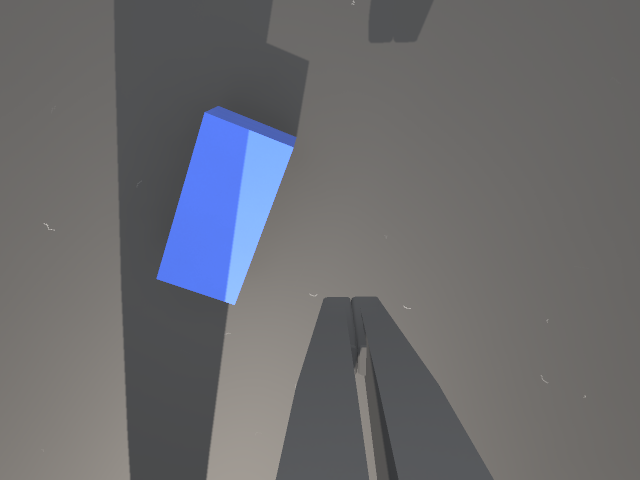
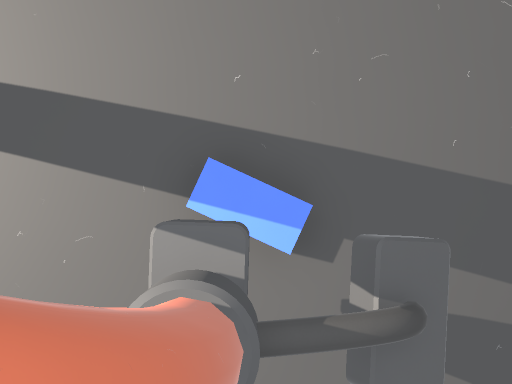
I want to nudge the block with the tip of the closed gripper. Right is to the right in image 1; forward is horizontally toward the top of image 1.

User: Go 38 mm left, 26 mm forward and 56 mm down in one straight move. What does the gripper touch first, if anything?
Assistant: The block
